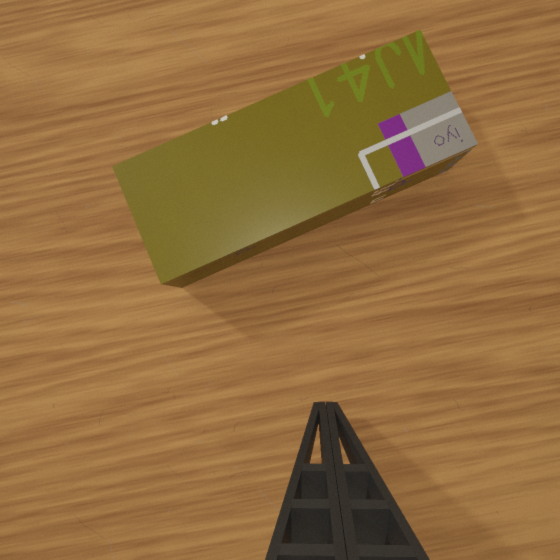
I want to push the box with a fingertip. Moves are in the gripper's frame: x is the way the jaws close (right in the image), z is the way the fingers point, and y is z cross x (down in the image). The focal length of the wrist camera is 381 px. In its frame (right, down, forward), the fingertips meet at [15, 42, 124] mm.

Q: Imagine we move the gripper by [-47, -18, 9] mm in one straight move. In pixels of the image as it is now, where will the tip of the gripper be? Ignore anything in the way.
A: [184, 347]

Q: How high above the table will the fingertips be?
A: 7 mm

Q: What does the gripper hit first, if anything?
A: Nothing
